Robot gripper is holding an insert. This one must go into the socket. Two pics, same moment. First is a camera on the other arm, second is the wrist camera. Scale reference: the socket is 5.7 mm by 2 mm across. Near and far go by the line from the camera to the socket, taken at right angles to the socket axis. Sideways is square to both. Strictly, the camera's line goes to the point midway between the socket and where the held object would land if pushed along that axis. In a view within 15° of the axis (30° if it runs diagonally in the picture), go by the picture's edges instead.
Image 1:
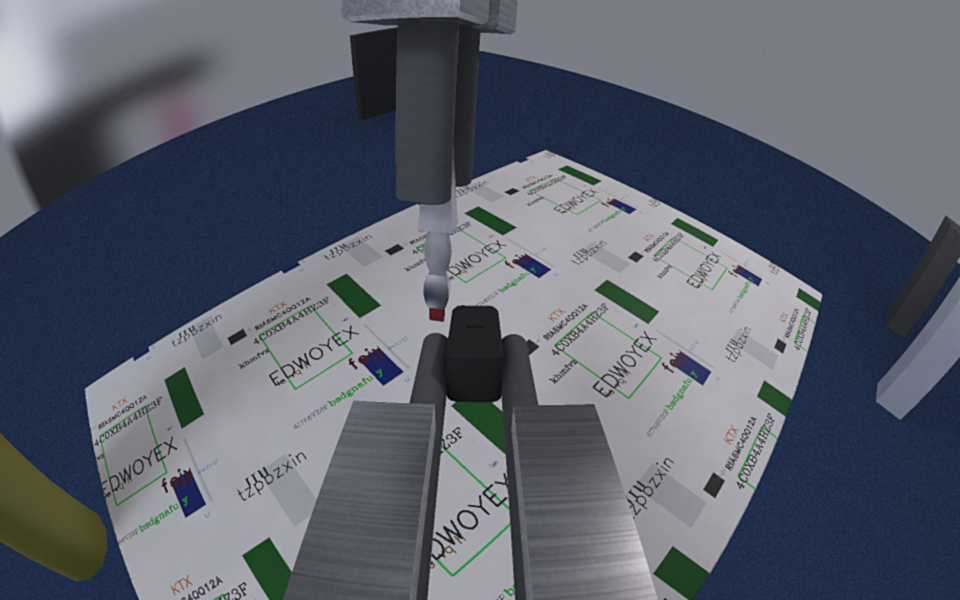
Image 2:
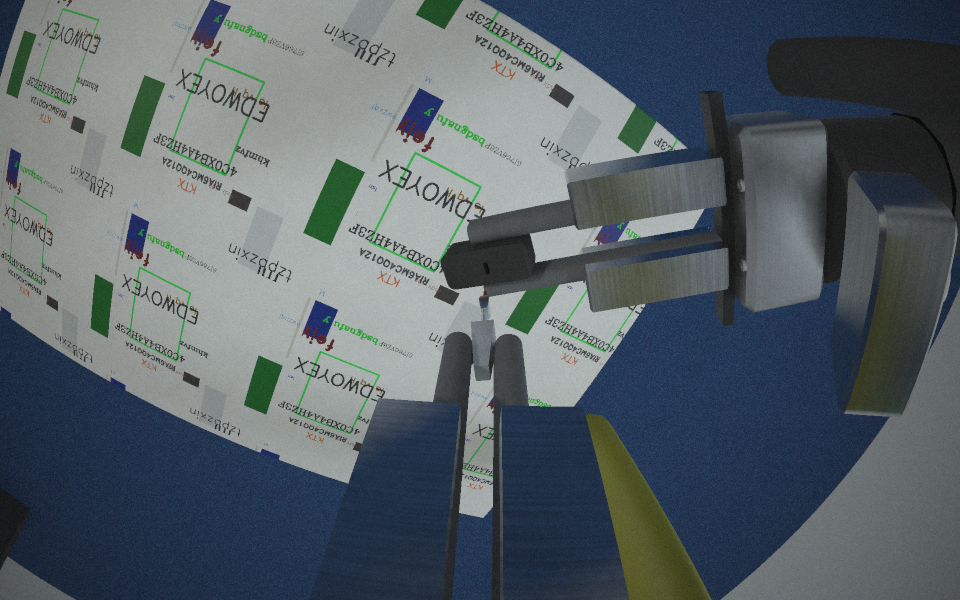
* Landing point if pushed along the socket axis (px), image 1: (436, 321)
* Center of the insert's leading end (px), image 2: (485, 295)
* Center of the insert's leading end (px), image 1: (436, 320)
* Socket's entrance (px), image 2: (486, 268)
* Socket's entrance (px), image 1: (474, 326)
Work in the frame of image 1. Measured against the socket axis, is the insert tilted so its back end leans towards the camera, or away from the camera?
Towards
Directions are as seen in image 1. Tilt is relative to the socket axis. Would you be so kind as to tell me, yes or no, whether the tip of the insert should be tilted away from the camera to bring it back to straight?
No
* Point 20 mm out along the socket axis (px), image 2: (475, 291)
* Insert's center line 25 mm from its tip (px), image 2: (484, 323)
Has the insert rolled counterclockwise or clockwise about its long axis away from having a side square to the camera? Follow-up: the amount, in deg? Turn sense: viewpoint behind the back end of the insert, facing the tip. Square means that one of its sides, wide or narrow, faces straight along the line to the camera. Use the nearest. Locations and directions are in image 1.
Can't tell exactly from this view: probably between 24° clockwise and 6° counterclockwise. A closer look or another angle would help.
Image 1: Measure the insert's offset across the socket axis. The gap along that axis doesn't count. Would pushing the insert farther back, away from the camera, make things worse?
Yes
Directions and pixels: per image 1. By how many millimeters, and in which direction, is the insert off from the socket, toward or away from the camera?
4.3 mm away from the camera
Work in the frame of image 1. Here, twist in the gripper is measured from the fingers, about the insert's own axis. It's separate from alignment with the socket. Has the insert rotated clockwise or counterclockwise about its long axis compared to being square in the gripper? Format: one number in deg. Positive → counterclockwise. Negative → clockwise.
9
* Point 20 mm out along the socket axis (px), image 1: (475, 264)
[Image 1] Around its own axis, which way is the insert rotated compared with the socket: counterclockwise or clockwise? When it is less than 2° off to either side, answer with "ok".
Clockwise
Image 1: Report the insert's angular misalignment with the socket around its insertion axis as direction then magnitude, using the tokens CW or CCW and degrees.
CW 8
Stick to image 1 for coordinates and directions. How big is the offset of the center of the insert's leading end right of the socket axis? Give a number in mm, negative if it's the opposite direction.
-12.0
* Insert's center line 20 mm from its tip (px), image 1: (437, 264)
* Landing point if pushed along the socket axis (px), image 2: (485, 295)
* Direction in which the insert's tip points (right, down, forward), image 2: [0.03, -0.41, 0.91]
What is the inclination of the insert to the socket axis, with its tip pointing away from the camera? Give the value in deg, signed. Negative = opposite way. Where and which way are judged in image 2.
9
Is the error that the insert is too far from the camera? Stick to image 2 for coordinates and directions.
Yes
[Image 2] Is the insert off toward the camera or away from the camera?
away from the camera
